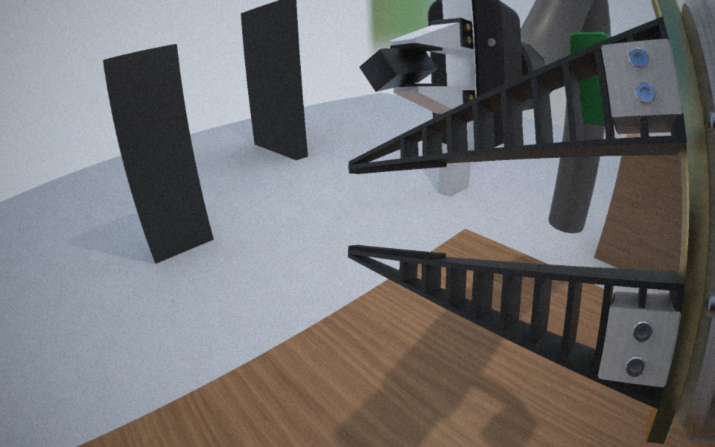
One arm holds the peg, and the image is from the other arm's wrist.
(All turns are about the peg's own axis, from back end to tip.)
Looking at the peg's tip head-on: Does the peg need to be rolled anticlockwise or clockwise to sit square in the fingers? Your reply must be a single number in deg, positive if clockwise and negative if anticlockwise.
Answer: 31
